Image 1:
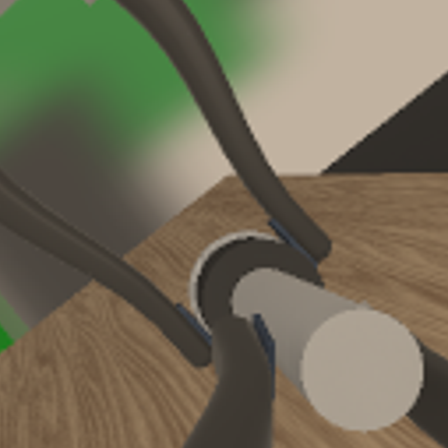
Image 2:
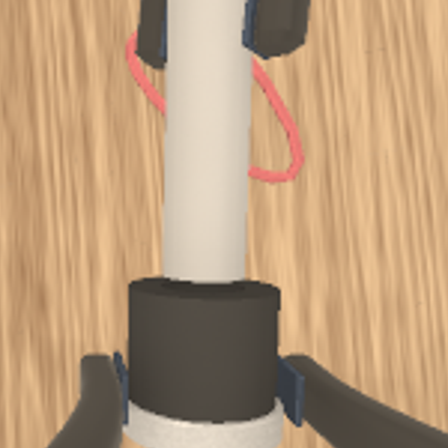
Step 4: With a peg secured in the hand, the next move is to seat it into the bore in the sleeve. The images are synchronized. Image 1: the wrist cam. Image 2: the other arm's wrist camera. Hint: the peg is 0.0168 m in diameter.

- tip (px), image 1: [266, 302]
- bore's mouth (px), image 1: [264, 301]
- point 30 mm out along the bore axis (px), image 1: [287, 317]
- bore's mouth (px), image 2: [202, 286]
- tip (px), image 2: [202, 275]
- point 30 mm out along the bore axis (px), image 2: [206, 140]
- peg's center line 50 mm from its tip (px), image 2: [209, 28]
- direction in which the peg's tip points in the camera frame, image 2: [0.00, 0.99, 0.11]
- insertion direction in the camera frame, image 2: [0.00, 0.99, 0.11]
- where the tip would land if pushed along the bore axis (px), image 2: [202, 286]
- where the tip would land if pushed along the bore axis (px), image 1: [264, 301]
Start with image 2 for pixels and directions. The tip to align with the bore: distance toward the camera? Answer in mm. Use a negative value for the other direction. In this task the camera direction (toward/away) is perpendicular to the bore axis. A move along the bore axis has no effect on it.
0
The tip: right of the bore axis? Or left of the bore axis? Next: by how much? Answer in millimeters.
0 mm
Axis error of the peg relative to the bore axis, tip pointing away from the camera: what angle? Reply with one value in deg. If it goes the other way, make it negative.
0
